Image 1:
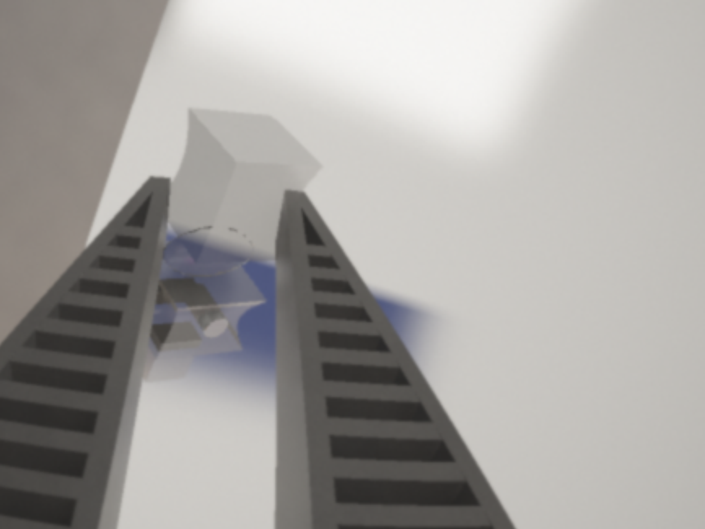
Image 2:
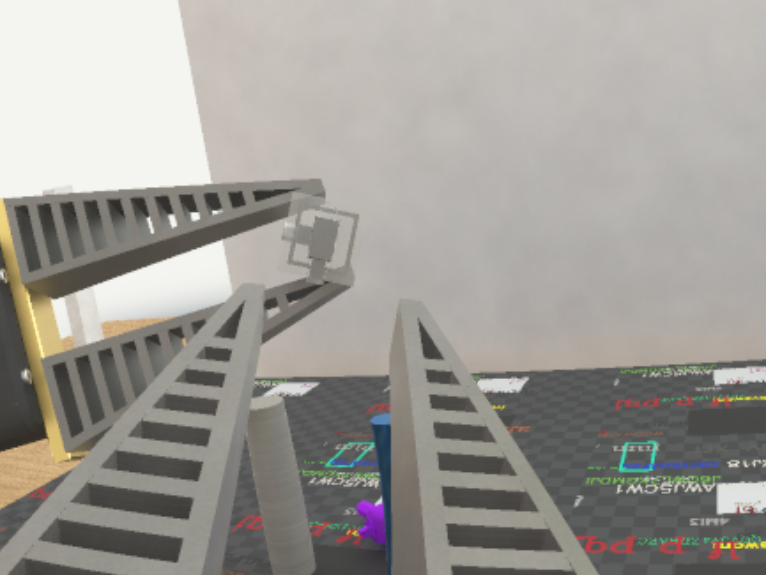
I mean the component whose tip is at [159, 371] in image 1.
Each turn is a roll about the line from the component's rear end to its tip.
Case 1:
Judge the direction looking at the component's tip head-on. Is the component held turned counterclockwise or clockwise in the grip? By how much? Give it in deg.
30° clockwise
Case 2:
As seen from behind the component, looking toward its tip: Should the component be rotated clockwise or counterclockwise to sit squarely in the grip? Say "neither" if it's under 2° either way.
Clockwise
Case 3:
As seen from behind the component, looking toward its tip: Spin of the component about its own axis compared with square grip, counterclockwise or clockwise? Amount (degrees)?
30° counterclockwise
